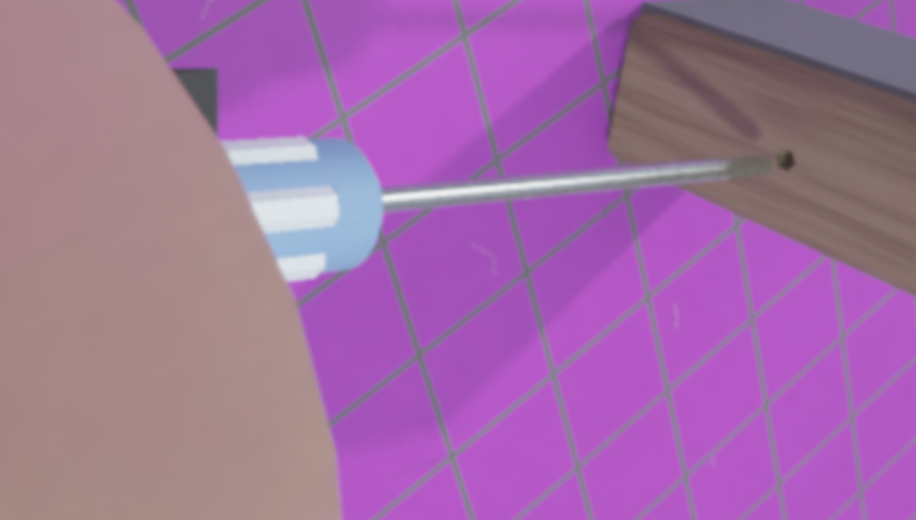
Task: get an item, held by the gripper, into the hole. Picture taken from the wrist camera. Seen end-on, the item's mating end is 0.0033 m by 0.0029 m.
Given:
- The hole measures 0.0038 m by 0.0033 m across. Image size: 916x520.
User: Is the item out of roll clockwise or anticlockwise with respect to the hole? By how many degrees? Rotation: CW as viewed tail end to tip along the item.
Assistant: Hard to tell from this view: probably between 10° anticlockwise and 39° anticlockwise. A closer look or another angle would help.
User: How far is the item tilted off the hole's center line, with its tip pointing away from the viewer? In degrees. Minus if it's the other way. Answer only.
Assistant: +1
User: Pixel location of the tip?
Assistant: [765, 164]
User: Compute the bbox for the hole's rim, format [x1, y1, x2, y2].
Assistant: [775, 148, 795, 170]
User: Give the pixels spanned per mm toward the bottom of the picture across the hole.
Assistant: 6.5
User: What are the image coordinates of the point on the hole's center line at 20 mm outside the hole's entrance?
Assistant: [700, 172]
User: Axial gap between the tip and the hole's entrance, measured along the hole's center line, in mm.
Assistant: 6 mm
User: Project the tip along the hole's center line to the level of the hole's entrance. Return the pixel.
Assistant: [789, 161]
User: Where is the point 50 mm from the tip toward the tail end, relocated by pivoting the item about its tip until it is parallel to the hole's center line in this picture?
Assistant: [530, 200]
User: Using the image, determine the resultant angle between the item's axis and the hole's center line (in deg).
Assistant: 3°
